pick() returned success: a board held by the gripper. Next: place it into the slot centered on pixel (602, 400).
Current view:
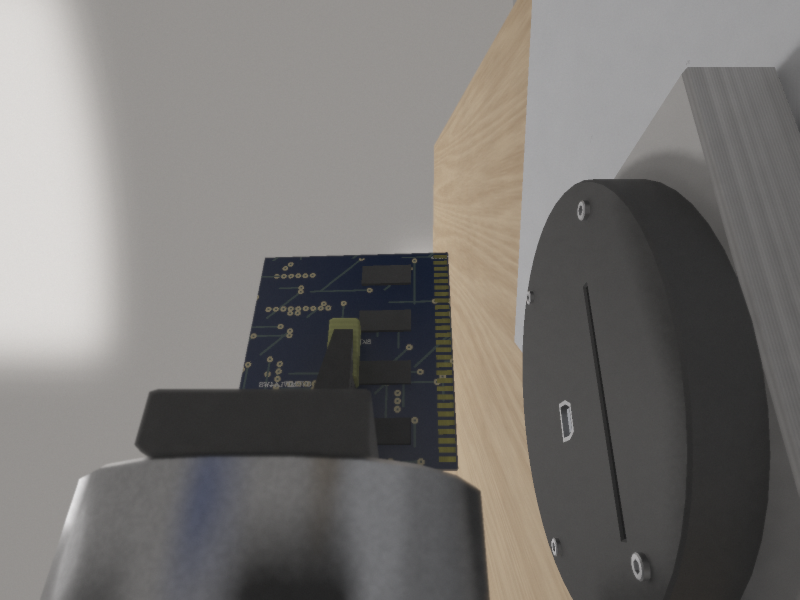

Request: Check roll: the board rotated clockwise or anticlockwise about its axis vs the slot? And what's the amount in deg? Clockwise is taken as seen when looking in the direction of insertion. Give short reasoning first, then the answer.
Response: Across its leading end, its midline runs from (448, 256) to (458, 465)
Matched to the slot, that would run from (448, 246) to (457, 469)
So it's rolled about 10° anticlockwise
Answer: Anticlockwise, 10°
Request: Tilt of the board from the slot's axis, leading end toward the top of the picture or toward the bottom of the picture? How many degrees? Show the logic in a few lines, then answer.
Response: Leading end at (452, 348)
50 mm back along its center line: (249, 351)
If it were straight, that would be at (245, 348)
The difference has a component of 3.1 px toward the bottom of the picture
At about 4.11 px/mm, that's 3.1 / 4.11 = 0.8 mm
Its rear end leans asin(0.8 / 50) = 1° that way, so its leading end points toward the top of the picture
Answer: Up, 1°
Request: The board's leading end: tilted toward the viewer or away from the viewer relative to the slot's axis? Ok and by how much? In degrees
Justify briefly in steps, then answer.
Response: Leading end at (452, 348)
50 mm back along its center line: (249, 351)
If it were straight, that would be at (245, 348)
The difference has a component of 4.0 px away from the viewer
At about 1.23 px/mm, that's 4.0 / 1.23 = 3.3 mm
Its rear end leans asin(3.3 / 50) = 4° that way, so its leading end points toward the viewer
Answer: Toward, 4°
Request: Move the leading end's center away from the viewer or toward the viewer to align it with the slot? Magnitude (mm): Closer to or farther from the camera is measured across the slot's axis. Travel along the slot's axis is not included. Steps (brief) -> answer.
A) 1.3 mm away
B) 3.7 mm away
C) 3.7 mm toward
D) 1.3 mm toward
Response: Leading end at (452, 348), slot at (602, 400)
Gap along the axis ≈ 34.0 mm
Pushed straight in, it lands at (593, 348)
Its miss has a component of 6.1 px away from the viewer
Scale that way ≈ 1.63 px/mm
Offset = 6.1 / 1.63 = 3.7 mm
Answer: C
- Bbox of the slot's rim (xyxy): [584, 286, 625, 536]
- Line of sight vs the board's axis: 88°
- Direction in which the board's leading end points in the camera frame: [1.00, -0.02, -0.06]
